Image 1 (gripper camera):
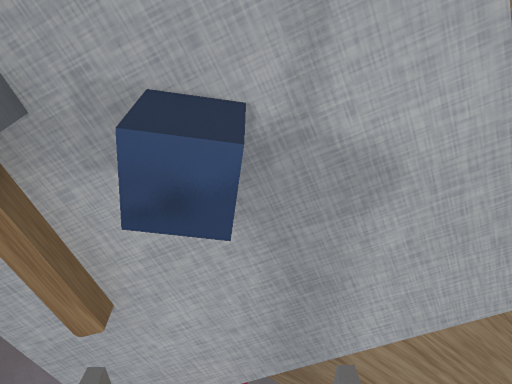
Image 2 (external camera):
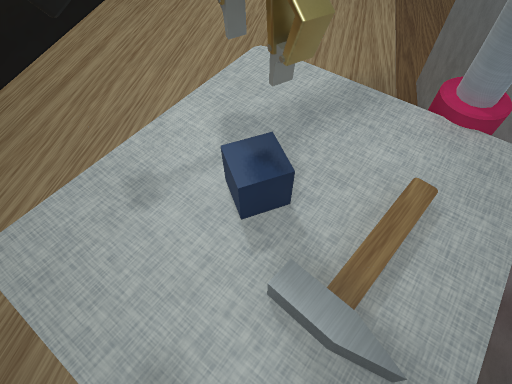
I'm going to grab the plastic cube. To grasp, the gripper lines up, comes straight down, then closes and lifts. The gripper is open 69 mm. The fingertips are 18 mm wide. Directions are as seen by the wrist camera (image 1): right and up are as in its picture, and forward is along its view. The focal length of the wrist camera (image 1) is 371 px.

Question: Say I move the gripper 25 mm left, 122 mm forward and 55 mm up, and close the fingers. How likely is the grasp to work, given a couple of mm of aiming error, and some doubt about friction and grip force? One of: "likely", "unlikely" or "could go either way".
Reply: could go either way
